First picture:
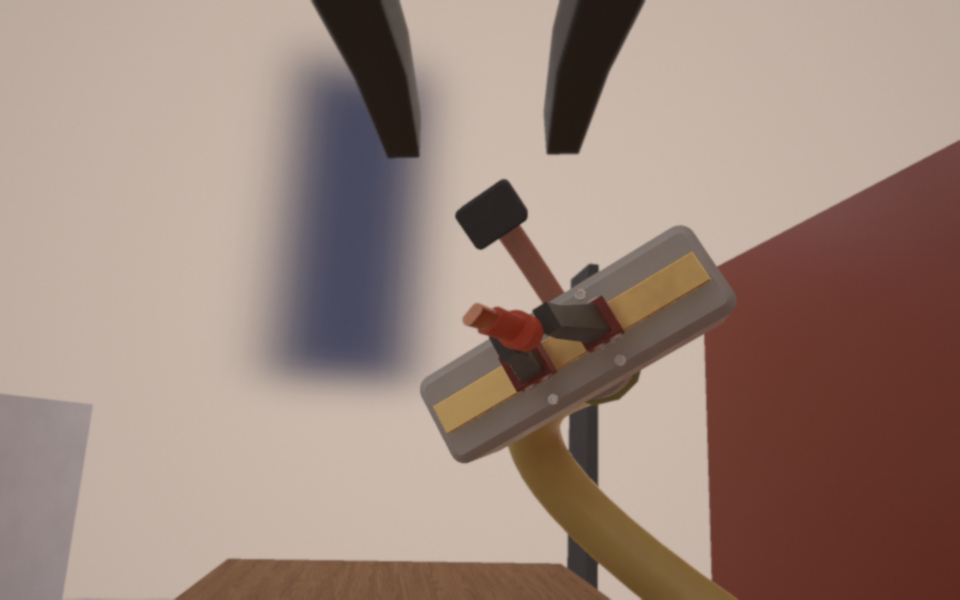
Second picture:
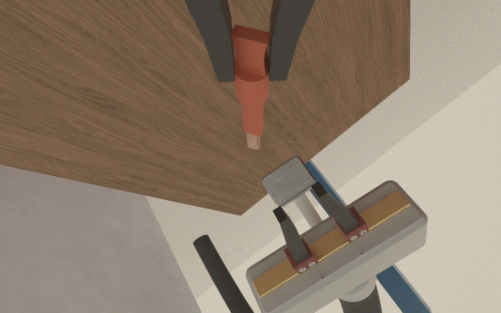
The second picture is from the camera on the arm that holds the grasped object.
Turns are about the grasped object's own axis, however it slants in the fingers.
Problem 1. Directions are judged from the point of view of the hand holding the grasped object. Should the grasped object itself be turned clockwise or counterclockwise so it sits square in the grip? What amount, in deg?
19° counterclockwise
